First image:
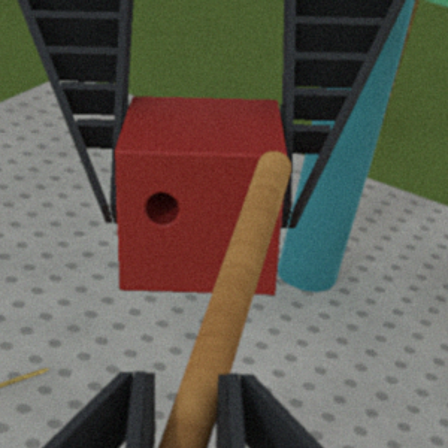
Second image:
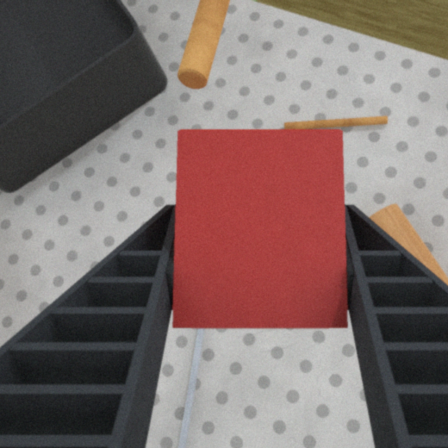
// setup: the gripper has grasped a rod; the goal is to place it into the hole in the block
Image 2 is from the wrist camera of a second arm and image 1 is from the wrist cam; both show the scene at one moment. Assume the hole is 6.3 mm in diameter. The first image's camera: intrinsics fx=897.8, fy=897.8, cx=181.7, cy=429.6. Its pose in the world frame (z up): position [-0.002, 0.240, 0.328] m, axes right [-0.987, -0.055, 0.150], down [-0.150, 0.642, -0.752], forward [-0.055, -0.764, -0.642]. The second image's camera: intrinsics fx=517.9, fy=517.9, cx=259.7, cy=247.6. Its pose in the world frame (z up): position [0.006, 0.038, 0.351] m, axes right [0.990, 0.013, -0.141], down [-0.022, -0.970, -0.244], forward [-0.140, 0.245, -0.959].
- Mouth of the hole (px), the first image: x=162, y=209
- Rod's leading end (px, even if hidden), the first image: x=275, y=165
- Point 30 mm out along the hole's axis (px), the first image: x=150, y=278
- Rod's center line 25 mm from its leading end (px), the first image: x=248, y=248
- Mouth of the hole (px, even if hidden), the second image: x=293, y=148
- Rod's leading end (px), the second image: x=191, y=80
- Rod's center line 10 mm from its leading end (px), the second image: x=203, y=39
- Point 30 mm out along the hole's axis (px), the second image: x=292, y=16
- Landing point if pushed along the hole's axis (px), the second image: x=190, y=126
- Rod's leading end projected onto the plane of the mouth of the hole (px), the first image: x=272, y=149
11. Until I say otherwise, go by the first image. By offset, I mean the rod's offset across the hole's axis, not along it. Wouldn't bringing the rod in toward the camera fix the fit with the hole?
No
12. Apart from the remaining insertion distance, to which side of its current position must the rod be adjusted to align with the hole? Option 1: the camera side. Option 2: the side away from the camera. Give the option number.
2
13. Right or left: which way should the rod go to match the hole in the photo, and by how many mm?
Left, 20.0 mm
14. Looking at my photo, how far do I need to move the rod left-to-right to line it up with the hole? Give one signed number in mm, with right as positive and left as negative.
-20.0 mm
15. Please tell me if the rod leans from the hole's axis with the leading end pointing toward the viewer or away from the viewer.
Toward
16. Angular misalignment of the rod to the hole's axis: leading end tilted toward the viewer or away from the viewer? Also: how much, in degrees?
11 deg toward
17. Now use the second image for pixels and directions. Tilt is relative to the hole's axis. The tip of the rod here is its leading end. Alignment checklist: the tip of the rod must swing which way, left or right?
right
